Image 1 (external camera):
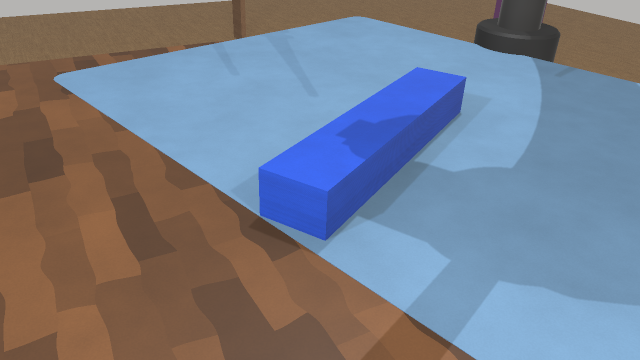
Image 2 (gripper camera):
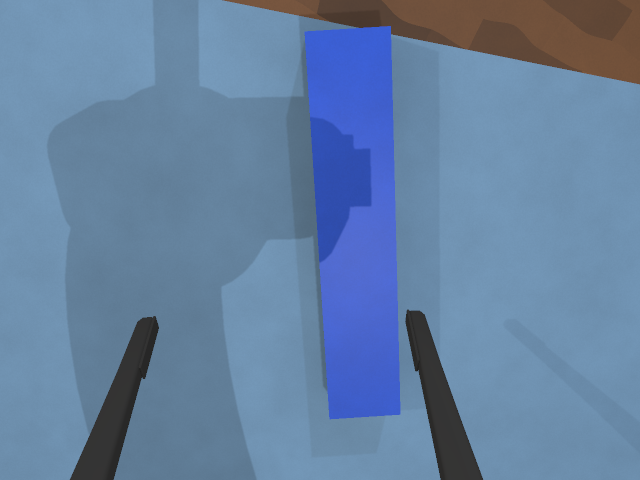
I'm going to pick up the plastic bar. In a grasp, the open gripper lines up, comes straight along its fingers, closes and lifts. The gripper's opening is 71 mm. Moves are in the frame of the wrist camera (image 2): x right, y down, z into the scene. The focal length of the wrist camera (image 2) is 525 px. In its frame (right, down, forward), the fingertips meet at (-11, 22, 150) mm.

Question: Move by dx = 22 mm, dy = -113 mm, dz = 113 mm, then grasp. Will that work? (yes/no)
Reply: yes

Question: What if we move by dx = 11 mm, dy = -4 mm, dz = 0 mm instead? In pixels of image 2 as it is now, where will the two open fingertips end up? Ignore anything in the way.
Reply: (196, 307) and (444, 301)

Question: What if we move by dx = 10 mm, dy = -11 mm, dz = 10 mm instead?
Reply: (201, 281) and (434, 275)
